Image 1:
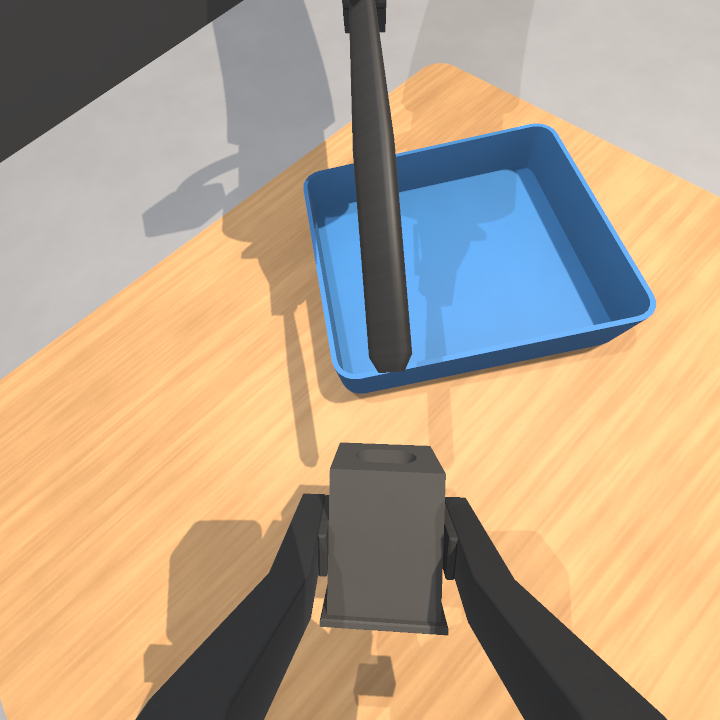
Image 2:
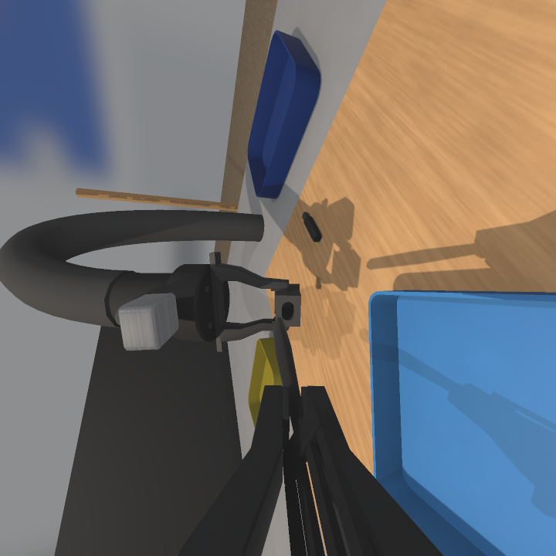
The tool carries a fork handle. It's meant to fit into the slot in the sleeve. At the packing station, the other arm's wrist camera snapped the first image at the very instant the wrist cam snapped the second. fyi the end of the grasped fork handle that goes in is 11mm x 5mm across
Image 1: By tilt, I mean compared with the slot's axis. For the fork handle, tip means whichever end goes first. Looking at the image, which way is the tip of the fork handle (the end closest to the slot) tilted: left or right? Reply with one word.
right
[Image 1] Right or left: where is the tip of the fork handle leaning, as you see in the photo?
right
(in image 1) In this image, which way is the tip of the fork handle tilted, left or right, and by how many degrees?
Right, 6 degrees
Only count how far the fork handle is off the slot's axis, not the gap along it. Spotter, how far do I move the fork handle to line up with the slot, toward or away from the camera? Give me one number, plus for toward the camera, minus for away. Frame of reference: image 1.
-9 mm
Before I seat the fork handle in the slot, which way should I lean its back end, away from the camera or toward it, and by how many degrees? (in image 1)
Toward the camera, by 4 degrees.
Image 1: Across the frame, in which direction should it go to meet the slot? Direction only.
left
